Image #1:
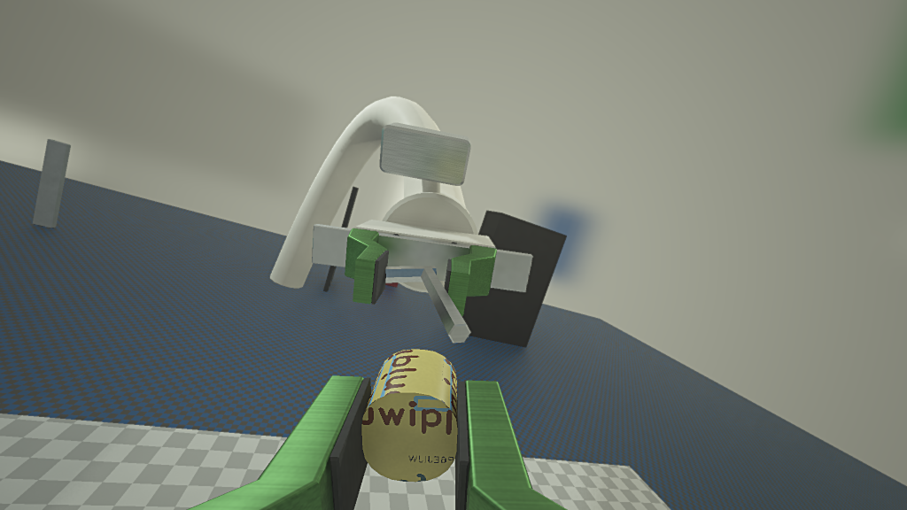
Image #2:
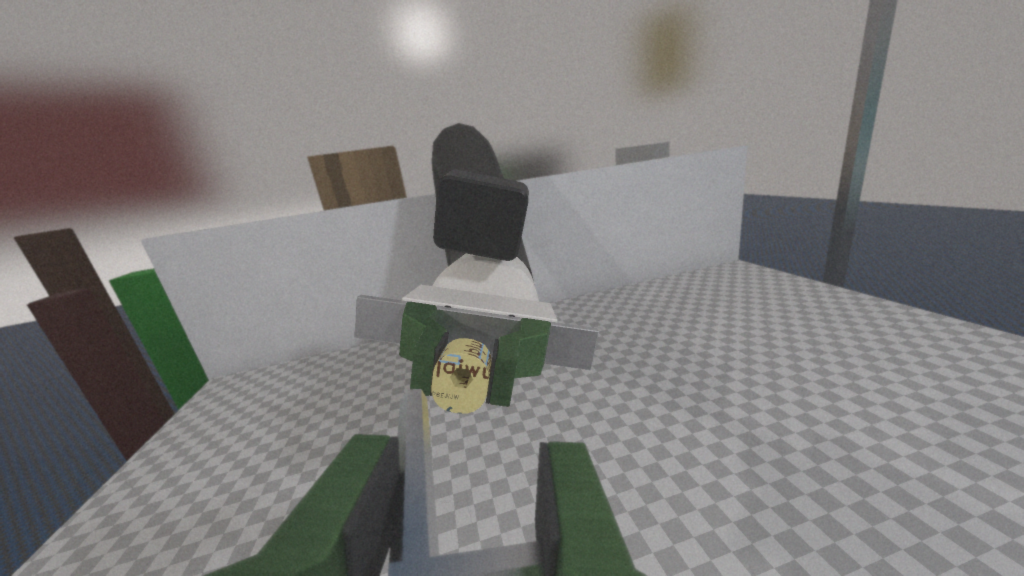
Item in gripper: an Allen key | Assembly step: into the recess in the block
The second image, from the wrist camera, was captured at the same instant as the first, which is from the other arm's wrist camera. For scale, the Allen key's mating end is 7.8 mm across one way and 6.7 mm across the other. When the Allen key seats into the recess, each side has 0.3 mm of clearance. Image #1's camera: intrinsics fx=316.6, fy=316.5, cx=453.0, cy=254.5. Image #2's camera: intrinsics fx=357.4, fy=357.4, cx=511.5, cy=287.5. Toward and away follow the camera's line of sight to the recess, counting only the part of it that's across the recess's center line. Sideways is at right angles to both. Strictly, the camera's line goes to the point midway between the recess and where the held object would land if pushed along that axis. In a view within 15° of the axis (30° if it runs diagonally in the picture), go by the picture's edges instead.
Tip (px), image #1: (460, 334)
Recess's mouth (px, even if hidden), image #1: (416, 380)
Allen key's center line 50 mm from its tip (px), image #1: (429, 278)
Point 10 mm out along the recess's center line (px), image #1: (420, 358)
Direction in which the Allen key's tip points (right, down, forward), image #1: [0.26, 0.29, -0.92]
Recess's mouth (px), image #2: (461, 378)
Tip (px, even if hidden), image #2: (413, 399)
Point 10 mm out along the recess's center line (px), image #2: (457, 391)
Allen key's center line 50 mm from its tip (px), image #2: (414, 549)
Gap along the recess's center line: 21 mm
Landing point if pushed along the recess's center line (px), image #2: (430, 369)
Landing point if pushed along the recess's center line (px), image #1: (461, 375)
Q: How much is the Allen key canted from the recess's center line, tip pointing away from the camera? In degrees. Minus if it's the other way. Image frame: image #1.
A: 1
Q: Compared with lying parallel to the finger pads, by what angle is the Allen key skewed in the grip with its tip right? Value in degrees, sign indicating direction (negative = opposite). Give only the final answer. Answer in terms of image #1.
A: 16
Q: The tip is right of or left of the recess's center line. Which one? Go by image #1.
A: Right
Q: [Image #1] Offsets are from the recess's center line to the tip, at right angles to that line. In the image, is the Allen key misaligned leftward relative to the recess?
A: No
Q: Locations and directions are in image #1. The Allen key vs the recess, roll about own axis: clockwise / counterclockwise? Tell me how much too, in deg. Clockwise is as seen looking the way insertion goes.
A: Counterclockwise, 2°
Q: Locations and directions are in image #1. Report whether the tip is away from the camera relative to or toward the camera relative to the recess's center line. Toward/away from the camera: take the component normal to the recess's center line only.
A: Toward
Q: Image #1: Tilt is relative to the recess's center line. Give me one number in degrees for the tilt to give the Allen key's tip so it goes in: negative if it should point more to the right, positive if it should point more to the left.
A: +15°
